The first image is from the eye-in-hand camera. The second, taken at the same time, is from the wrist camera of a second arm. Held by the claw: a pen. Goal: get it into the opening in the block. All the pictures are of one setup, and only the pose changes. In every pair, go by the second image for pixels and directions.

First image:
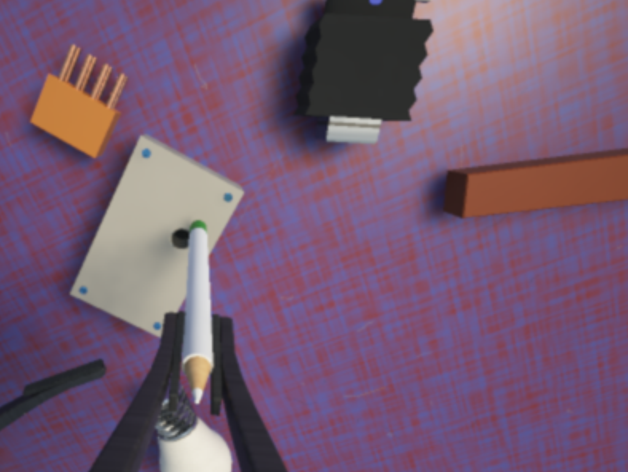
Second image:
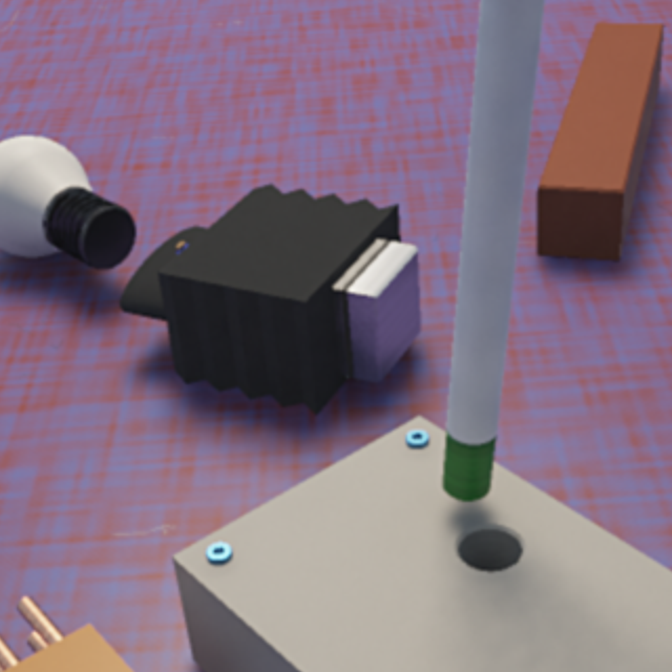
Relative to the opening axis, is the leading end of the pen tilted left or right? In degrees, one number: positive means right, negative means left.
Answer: -5
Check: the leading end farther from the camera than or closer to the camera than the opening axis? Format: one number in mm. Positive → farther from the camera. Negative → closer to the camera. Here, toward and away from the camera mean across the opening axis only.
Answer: 9.8
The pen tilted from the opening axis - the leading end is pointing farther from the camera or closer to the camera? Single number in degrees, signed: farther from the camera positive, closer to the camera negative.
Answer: 2
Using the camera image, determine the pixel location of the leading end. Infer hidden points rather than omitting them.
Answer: [465, 489]
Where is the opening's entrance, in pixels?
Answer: [490, 547]
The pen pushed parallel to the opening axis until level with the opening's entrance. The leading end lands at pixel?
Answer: [466, 506]
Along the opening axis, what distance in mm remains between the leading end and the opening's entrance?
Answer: 3.5 mm

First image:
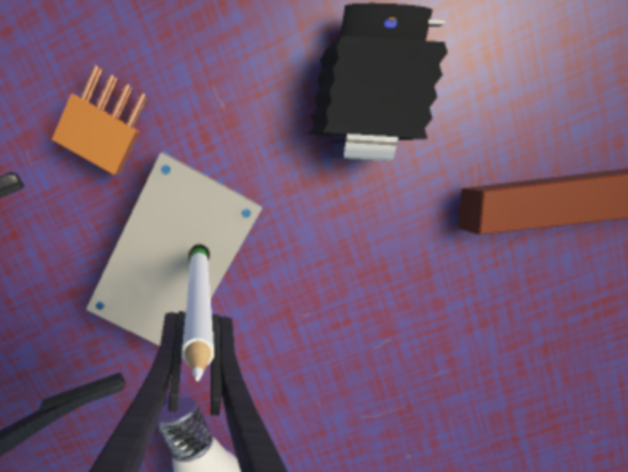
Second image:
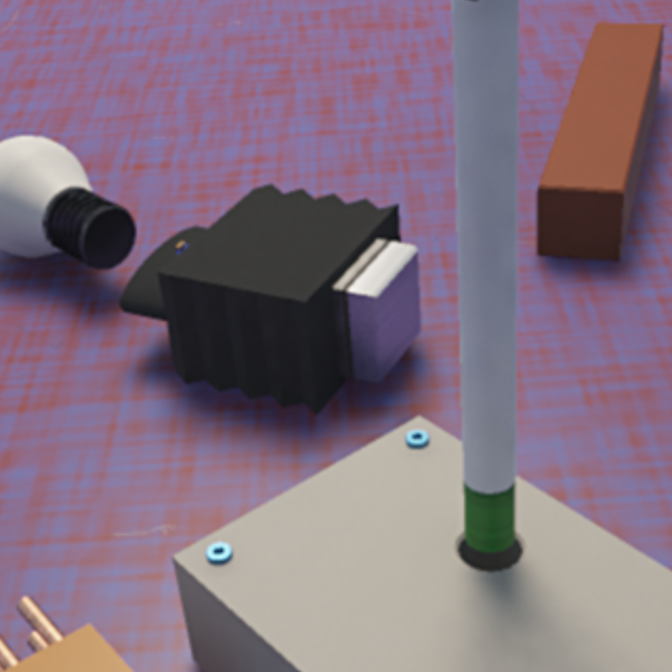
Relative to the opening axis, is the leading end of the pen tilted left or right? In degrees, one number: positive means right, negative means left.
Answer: 0
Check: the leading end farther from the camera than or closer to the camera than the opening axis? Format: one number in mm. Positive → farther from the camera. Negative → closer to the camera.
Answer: 0.0
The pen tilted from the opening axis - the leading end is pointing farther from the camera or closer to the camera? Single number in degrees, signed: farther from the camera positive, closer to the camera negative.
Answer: 0
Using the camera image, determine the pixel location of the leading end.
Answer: [490, 540]
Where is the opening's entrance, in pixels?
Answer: [490, 547]
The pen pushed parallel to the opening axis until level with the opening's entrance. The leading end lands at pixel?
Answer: [490, 547]
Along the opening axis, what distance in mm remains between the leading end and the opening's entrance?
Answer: 1.5 mm

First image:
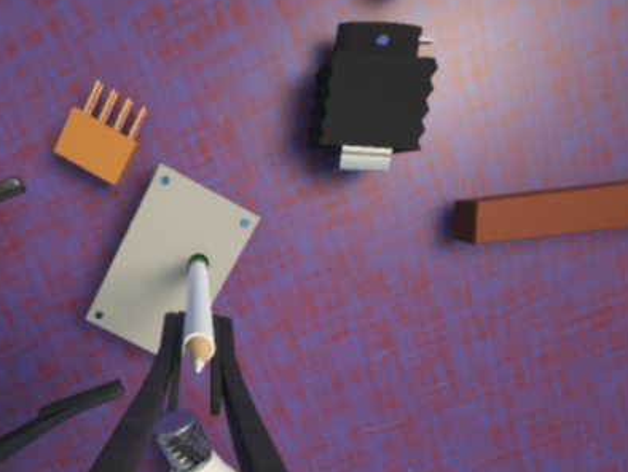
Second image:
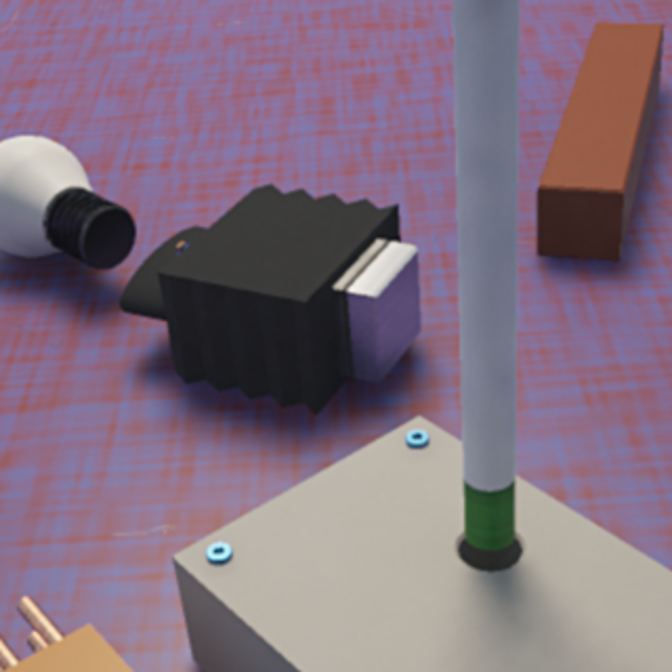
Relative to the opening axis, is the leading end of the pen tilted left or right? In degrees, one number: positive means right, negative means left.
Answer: 0
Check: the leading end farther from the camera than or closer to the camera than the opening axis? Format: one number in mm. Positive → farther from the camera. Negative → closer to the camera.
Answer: 0.0
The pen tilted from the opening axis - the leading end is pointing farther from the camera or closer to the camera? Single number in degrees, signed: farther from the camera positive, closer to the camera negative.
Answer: 0
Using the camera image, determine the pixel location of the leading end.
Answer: [490, 537]
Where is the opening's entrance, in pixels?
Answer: [490, 547]
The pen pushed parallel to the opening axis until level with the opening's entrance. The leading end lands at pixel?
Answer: [490, 547]
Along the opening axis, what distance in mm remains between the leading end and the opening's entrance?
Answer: 1.9 mm

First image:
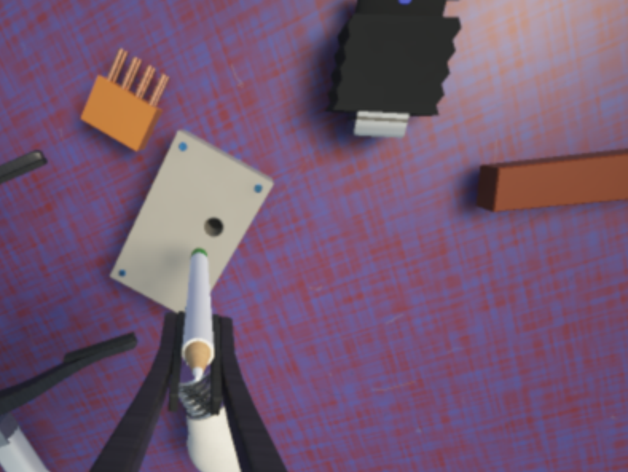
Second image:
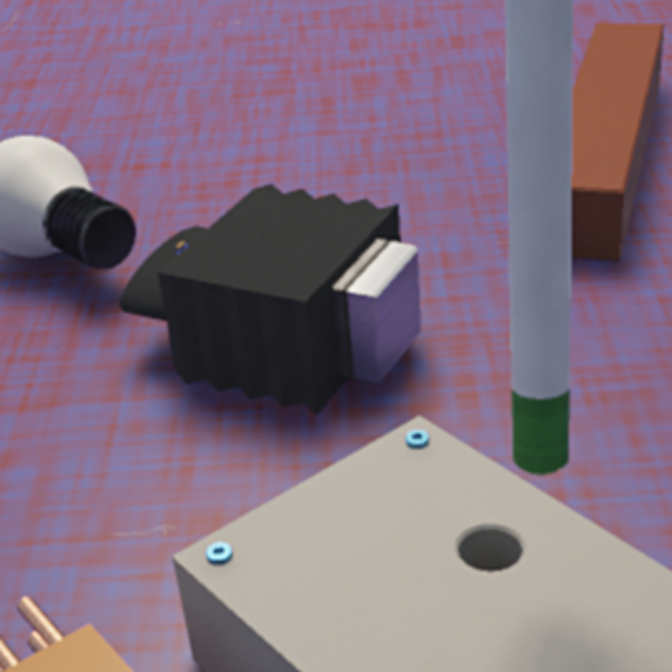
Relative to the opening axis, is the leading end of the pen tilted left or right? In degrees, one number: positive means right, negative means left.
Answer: 1
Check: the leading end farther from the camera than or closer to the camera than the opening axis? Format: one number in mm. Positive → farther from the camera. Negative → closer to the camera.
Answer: -7.2
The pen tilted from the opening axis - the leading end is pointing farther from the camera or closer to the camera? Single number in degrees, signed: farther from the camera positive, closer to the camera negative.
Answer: -7
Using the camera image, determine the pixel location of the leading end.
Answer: [540, 464]
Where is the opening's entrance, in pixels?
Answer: [490, 547]
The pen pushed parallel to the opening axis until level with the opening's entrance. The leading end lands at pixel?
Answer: [538, 580]
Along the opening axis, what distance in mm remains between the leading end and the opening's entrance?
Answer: 22.3 mm

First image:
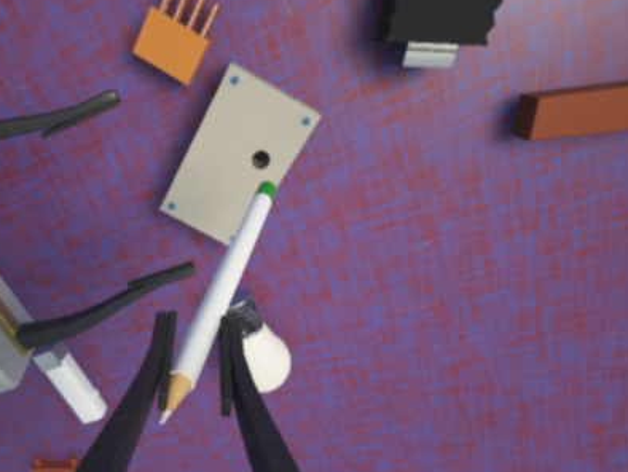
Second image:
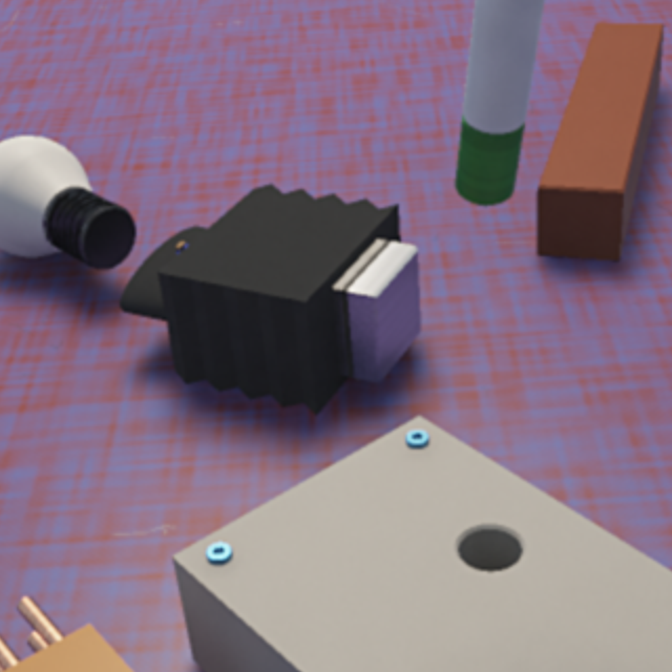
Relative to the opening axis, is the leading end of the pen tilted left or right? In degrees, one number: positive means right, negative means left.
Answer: -6
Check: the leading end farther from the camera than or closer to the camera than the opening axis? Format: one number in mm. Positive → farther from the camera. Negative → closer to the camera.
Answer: 2.9
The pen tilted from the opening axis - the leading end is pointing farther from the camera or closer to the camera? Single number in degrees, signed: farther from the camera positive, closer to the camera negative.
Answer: 14
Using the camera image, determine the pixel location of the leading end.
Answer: [483, 191]
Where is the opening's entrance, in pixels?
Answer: [490, 547]
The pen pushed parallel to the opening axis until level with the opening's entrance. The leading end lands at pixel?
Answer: [487, 534]
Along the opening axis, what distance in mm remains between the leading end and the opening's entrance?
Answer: 59.9 mm
